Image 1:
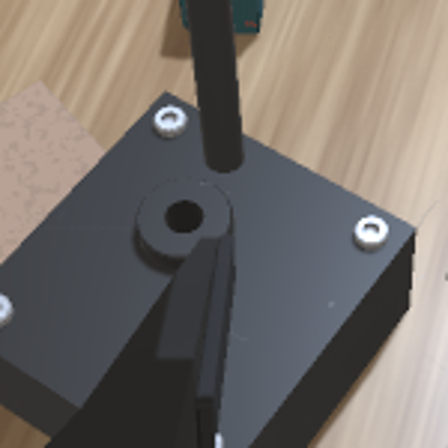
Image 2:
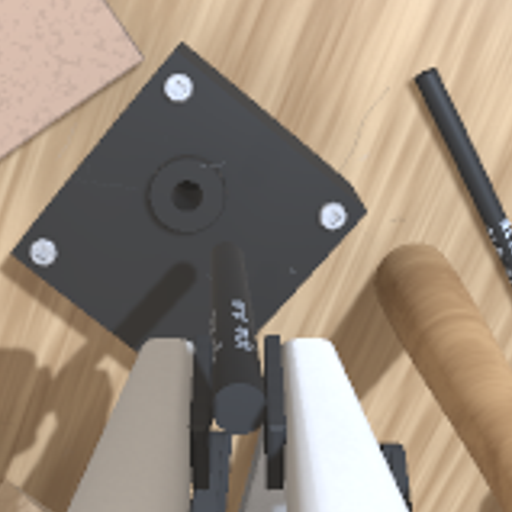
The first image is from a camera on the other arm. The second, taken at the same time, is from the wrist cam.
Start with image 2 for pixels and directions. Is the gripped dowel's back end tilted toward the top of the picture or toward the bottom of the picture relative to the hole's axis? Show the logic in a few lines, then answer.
Tip at (226, 257)
50 mm back along its center line: (233, 339)
If it were straight, that would be at (227, 369)
The difference has a component of 29.4 px toward the top of the picture
At about 6.83 px/mm, that's 29.4 / 6.83 = 4.3 mm
Its back end leans asin(4.3 / 50) = 5° that way, so its tip points toward the bottom of the picture
=> Up
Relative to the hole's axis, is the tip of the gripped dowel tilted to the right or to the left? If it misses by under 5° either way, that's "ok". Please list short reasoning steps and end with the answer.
Tip at (226, 257)
50 mm back along its center line: (233, 339)
If it were straight, that would be at (227, 369)
The difference has a component of 6.6 px to the right
At about 7.49 px/mm, that's 6.6 / 7.49 = 0.9 mm
Its back end leans asin(0.9 / 50) = 1° that way, so its tip points to the left
=> ok
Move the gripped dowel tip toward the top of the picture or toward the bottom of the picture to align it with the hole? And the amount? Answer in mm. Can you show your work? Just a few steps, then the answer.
Tip at (226, 257), hole at (187, 196)
Gap along the axis ≈ 23.3 mm
Pushed straight in, it lands at (226, 224)
Its miss has a component of 27.9 px toward the bottom of the picture
Scale that way ≈ 4.63 px/mm
Offset = 27.9 / 4.63 = 6.0 mm
=> 6.0 mm up
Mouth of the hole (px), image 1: (184, 216)
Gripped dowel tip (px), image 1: (224, 157)
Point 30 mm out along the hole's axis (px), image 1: (162, 102)
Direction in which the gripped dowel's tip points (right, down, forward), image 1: [0.00, 0.60, 0.80]
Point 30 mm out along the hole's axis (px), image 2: (180, 236)
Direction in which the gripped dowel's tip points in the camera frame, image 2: [-0.03, -0.16, 0.99]
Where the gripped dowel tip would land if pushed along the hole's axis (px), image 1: (235, 242)
